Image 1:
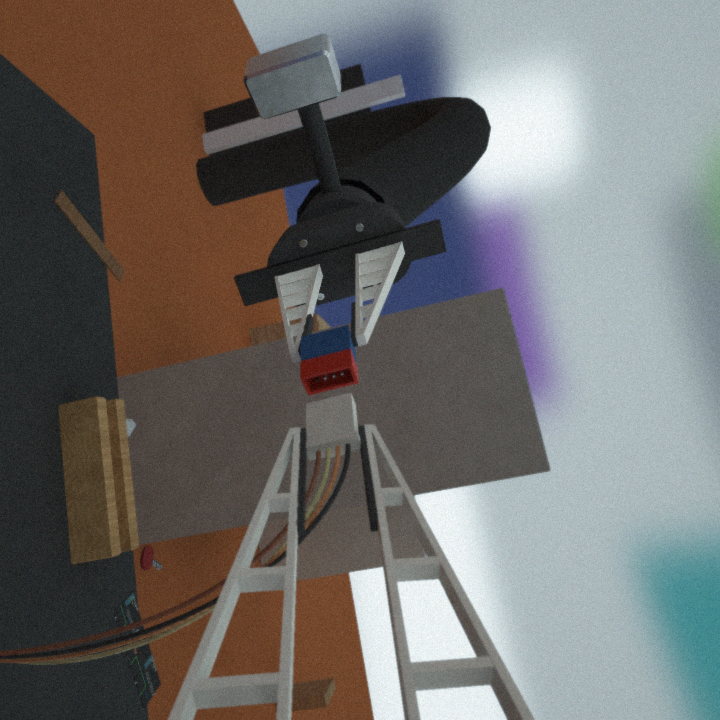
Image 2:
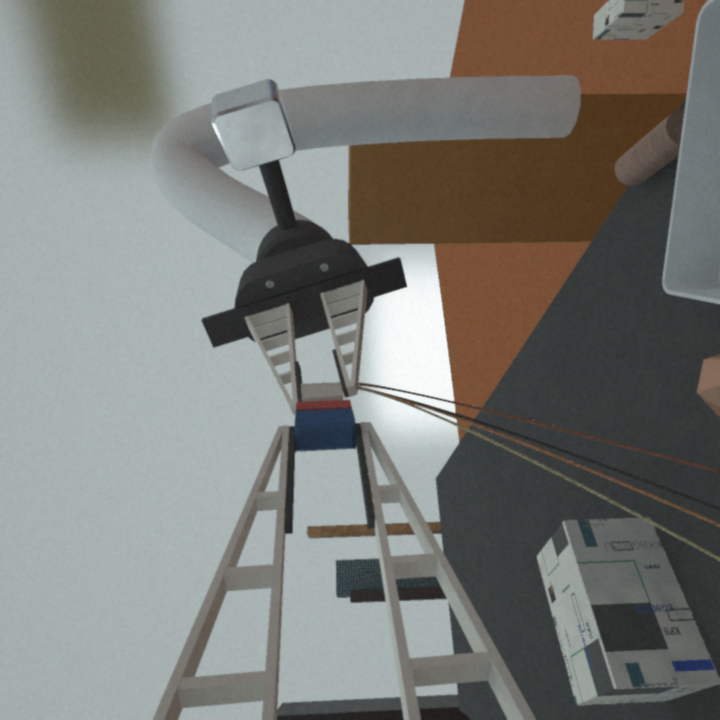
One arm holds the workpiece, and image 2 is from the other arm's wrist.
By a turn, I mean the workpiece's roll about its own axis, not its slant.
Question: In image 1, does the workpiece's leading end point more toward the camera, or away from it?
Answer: Away

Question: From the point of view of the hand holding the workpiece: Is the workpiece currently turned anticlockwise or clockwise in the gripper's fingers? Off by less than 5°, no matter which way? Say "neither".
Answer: Anticlockwise

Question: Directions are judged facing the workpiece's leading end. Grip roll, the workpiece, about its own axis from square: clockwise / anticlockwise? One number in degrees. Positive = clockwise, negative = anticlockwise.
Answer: 15.9

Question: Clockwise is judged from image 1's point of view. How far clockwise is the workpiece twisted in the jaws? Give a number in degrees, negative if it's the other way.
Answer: -15.9
